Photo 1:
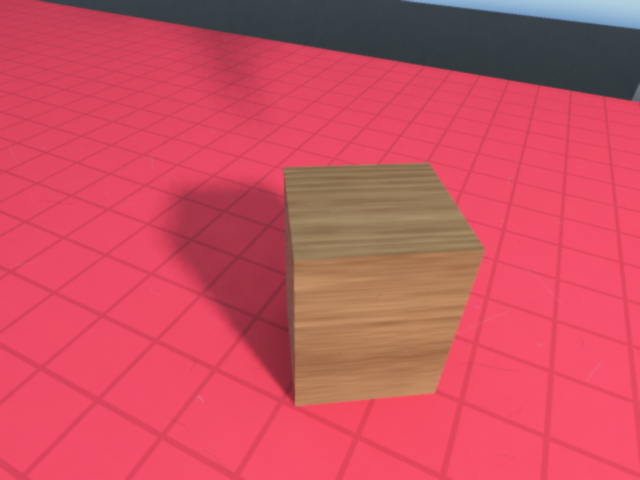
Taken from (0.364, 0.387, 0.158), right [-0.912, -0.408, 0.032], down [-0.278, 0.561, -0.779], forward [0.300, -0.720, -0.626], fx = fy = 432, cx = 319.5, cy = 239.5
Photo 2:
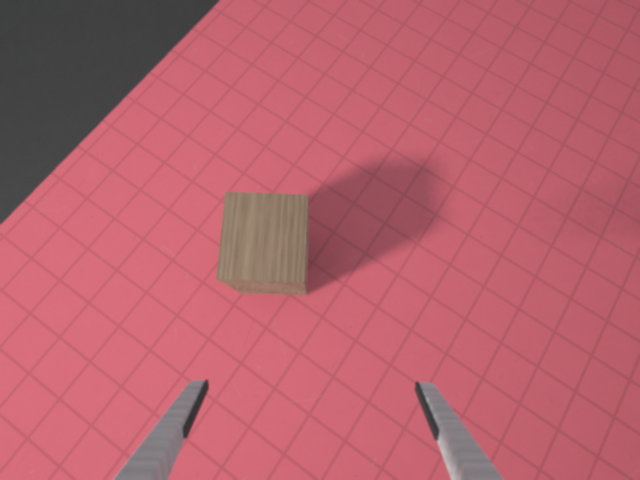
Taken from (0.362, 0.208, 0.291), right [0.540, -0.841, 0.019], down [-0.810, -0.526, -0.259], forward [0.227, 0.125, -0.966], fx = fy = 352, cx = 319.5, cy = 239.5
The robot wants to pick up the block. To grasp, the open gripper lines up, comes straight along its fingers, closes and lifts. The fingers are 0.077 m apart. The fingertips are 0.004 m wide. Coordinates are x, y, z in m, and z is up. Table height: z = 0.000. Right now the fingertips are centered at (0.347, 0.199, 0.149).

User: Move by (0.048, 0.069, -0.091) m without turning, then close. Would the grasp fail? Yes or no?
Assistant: No
